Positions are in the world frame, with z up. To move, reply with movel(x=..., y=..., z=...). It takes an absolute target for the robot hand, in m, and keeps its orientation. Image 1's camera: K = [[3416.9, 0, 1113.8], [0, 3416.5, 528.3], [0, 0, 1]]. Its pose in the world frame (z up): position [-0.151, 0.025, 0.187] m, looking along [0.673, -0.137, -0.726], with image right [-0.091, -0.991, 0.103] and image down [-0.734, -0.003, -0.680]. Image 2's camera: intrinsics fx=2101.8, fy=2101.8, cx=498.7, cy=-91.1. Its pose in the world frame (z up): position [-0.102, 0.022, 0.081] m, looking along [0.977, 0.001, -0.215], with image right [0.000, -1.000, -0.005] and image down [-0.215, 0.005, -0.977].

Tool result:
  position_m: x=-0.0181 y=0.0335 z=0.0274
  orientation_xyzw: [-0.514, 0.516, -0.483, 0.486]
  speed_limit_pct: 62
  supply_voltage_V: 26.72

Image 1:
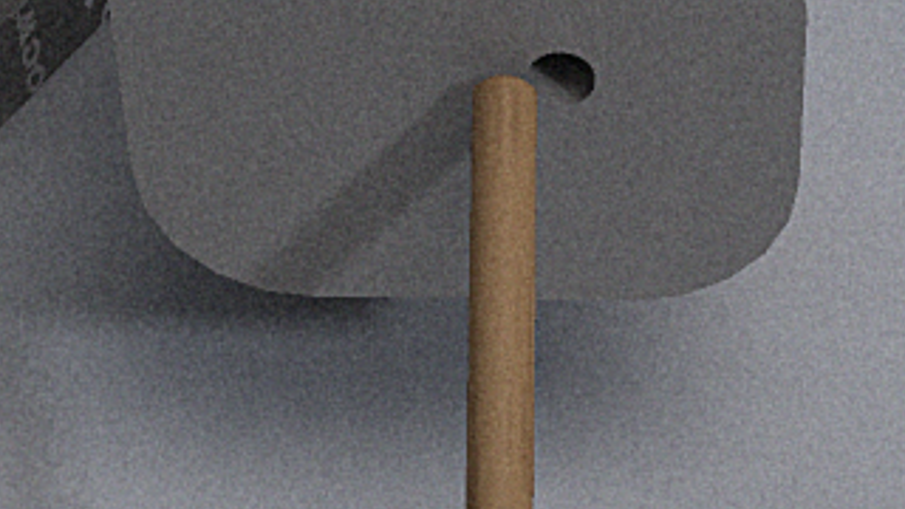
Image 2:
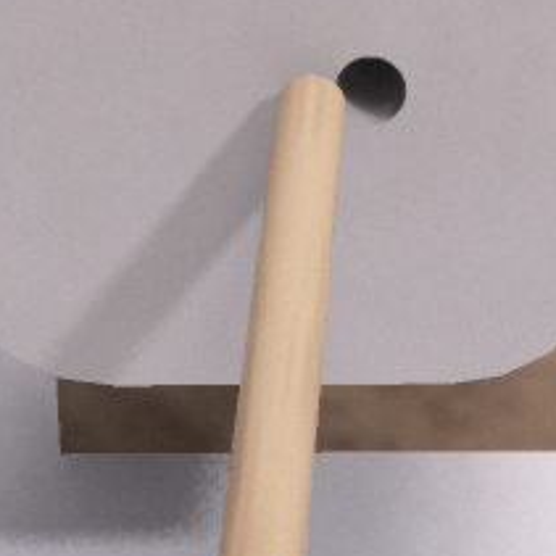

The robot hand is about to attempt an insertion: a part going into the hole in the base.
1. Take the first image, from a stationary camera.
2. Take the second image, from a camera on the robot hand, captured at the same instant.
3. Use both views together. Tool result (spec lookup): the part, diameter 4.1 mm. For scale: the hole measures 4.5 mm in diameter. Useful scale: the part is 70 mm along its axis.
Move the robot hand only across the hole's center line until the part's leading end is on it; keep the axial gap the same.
movel(x=-0.0181, y=0.0299, z=0.0276)
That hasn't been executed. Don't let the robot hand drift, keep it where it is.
movel(x=-0.0181, y=0.0335, z=0.0274)
